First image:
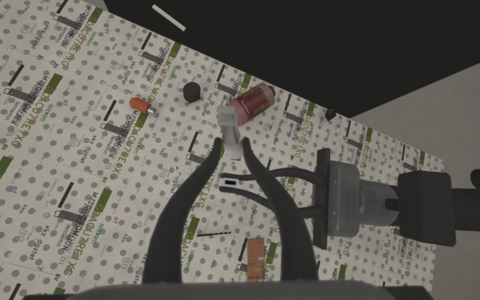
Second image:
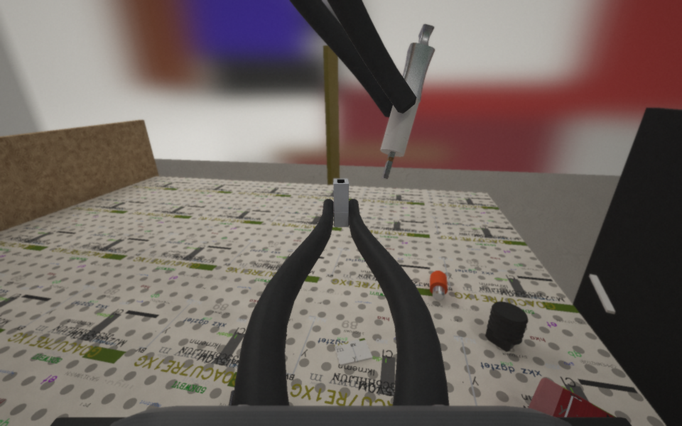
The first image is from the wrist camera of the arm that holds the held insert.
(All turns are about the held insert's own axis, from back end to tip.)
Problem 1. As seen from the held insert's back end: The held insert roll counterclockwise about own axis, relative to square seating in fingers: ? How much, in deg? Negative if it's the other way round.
-11

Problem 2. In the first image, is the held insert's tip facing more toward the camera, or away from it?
away
